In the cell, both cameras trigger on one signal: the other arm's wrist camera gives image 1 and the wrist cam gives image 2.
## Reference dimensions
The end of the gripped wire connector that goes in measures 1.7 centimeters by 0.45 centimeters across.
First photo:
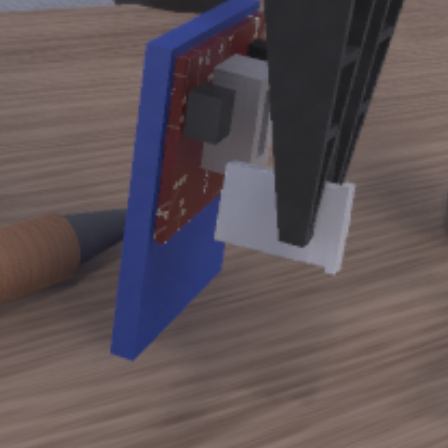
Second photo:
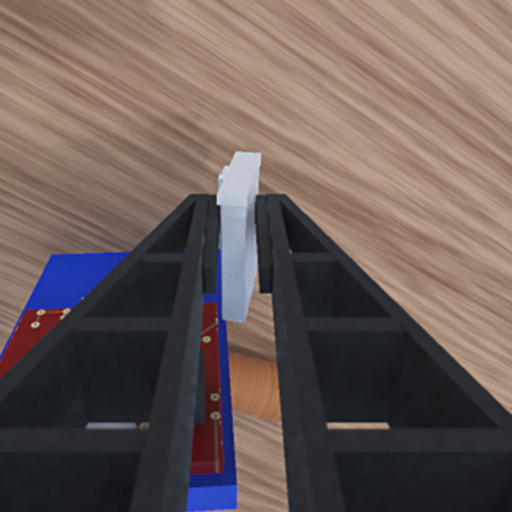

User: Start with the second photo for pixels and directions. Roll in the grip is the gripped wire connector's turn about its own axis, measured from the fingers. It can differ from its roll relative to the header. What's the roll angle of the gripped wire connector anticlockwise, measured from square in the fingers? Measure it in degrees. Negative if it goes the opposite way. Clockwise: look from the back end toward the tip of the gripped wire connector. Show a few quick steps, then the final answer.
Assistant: Across its tip, its midline runs from (229, 292) to (251, 295)
Square in the fingers, that would run from (229, 294) to (251, 294)
So it's rolled about 9° clockwise
So: -9
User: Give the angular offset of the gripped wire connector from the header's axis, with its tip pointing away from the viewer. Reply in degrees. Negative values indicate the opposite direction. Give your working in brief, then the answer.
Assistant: If it were straight, the gripped wire connector would be seen about 54° from end-on
It's seen about 52° from end-on
Its back end leans 54 - 52 = 2° toward the viewer, so its tip points away from the viewer
So: 2
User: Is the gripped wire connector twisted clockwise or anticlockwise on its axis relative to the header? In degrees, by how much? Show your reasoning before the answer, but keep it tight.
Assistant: Across its tip, its midline runs from (229, 292) to (251, 295)
Matched to the header, that would run from (229, 294) to (251, 293)
So it's rolled about 13° clockwise
So: Clockwise, 13°
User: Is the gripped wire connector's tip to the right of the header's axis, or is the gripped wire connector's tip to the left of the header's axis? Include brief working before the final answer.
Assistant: Tip at (240, 294), header at (102, 336)
Gap along the axis ≈ 2.4 mm
Pushed straight in, it lands at (240, 303)
Its miss has a component of 139.9 px to the right
Scale that way ≈ 5.12 px/mm
Offset = 139.9 / 5.12 = 27.3 mm
So: Right
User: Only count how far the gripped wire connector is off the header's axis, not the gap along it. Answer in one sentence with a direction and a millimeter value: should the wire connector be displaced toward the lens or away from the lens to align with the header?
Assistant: It should be displaced 6.0 mm toward the lens.
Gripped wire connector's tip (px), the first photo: (223, 199)
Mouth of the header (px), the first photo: (265, 123)
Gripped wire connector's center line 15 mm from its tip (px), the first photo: (289, 215)
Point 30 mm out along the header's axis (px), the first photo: (386, 156)
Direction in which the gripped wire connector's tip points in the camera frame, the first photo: [-0.95, -0.18, 0.26]
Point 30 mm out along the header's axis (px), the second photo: (82, 190)
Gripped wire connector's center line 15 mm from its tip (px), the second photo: (240, 231)
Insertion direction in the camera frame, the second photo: [0.00, 0.91, 0.41]
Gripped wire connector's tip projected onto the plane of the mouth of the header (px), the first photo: (213, 196)
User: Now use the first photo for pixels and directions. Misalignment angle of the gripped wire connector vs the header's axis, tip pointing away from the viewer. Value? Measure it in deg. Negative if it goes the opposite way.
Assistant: 1
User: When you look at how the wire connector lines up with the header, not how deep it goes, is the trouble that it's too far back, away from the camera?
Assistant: No
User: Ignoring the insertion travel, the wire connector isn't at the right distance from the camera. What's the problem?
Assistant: It's too close to the camera.
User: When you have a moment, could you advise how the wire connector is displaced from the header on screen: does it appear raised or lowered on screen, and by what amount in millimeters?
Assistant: Lowered, 18.9 mm
